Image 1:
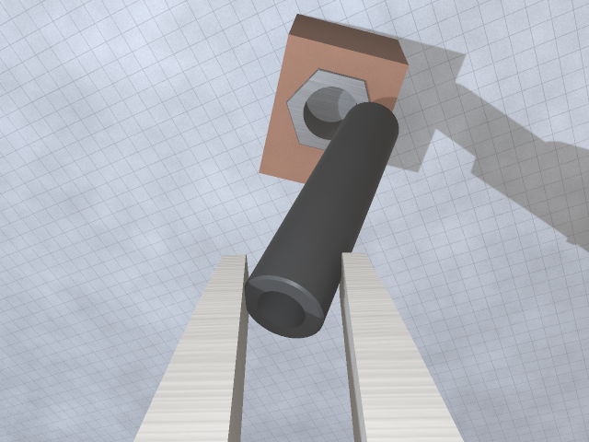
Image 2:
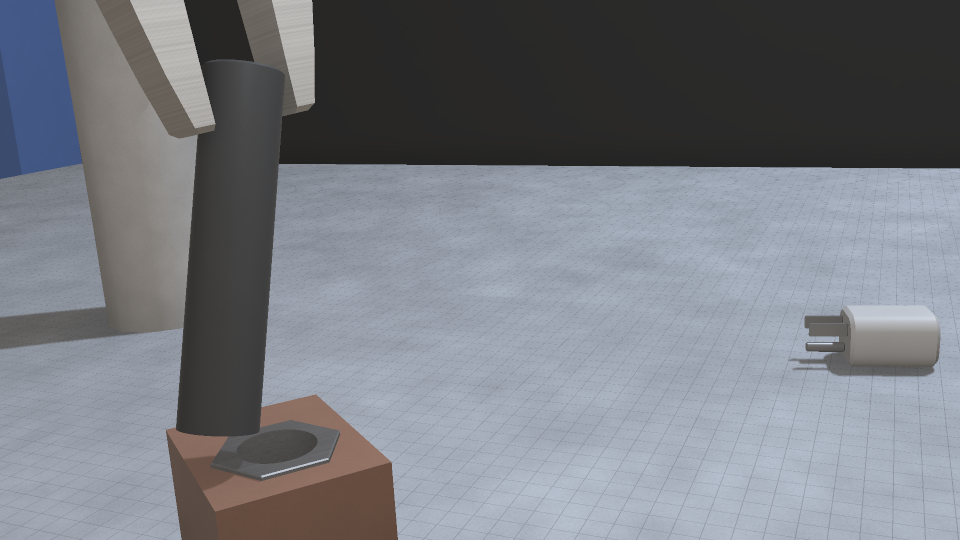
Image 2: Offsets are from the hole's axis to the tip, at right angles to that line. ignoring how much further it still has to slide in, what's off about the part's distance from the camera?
it's too close

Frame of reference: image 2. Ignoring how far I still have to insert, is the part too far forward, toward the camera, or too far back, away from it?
It's too far forward.

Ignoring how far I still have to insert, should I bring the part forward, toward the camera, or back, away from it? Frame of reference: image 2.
I should bring it back.

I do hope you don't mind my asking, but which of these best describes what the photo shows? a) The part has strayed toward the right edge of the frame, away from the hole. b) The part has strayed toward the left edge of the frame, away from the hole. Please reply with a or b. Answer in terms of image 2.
b

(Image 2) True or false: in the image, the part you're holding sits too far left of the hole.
True

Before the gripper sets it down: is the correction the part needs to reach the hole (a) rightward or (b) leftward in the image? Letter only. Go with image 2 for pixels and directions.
a

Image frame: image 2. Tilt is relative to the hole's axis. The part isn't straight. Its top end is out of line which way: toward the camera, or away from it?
away

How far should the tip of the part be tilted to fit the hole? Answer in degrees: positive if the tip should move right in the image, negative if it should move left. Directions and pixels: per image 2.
+11°

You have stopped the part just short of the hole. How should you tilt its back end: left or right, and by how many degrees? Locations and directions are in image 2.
Left, 11°
